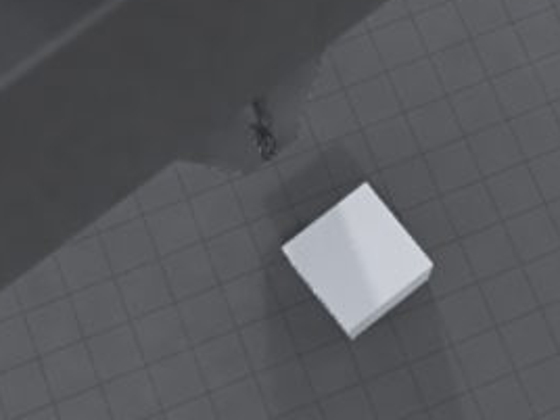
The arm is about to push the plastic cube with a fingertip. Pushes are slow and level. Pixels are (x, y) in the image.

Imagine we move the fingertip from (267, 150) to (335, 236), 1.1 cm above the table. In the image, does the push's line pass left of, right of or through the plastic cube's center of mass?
Through it

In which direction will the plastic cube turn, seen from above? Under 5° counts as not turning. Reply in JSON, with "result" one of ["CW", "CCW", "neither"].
{"result": "neither"}
